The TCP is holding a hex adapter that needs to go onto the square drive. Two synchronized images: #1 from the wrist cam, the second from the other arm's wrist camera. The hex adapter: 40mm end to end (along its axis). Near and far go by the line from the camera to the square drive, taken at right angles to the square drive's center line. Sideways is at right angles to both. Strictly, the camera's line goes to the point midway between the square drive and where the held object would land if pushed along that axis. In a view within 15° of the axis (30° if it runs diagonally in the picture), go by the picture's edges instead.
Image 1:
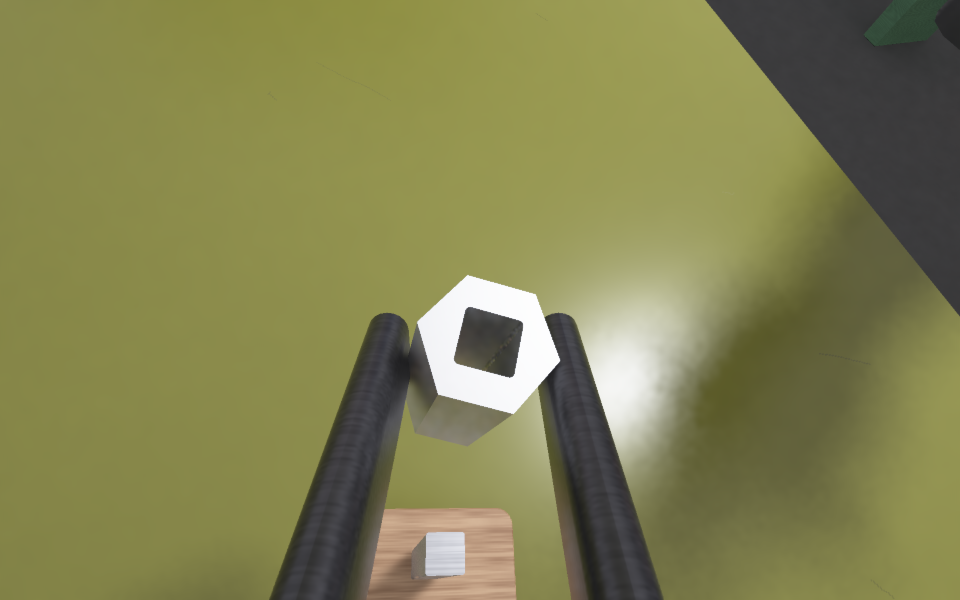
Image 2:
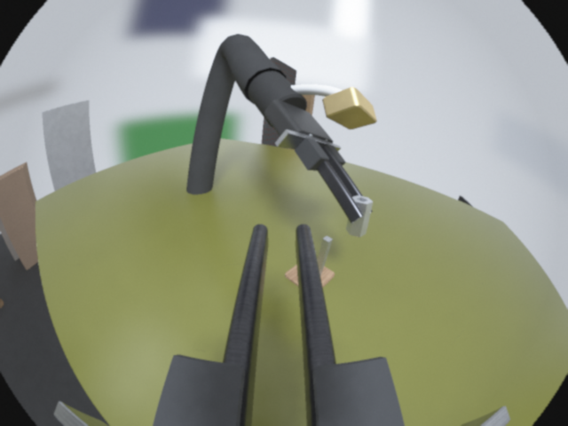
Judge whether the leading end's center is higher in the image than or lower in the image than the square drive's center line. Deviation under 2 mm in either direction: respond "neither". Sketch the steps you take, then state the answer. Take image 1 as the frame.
Leading end at [451, 395], square drive at [445, 553]
Gap along the axis ≈ 26.6 mm
Pushed straight on, it lands at [440, 426]
Its miss has a component of 126.7 px up in the image
Scale that way ≈ 4.09 px/mm
Offset = 126.7 / 4.09 = 31.0 mm
Final answer: higher

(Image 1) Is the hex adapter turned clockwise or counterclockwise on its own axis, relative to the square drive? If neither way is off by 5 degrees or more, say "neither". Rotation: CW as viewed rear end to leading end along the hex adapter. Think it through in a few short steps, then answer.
Across its leading end, its midline runs from [404, 382] to [498, 407]
Matched to the square drive, that would run from [402, 393] to [499, 396]
So it's rolled about 13° clockwise
Final answer: clockwise

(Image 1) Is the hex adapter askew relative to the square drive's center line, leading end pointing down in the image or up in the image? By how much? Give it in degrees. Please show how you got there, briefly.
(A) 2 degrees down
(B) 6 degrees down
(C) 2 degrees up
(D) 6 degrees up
Leading end at [451, 395]
30 mm back along its center line: [477, 358]
If it were straight, that would be at [471, 341]
The difference has a component of 16.0 px down in the image
At about 5.25 px/mm, that's 16.0 / 5.25 = 3.0 mm
Its rear end leans asin(3.0 / 30) = 6° that way, so its leading end points up in the image
Final answer: D

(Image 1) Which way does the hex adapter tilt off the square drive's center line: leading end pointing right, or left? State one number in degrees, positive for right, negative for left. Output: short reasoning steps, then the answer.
Leading end at [451, 395]
30 mm back along its center line: [477, 358]
If it were straight, that would be at [471, 341]
The difference has a component of 6.3 px right
At about 5.62 px/mm, that's 6.3 / 5.62 = 1.1 mm
Its rear end leans asin(1.1 / 30) = 2° that way, so its leading end points left
Final answer: -2

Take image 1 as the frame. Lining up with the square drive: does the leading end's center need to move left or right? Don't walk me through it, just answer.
right

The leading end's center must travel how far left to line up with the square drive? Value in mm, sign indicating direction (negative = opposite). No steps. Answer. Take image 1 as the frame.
-2.4
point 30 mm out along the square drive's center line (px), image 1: [462, 544]
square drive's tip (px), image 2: [327, 238]
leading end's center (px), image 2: [355, 231]
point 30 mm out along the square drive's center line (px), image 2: [333, 218]
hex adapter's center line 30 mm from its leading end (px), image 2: [360, 207]
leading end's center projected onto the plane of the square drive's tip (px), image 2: [349, 250]
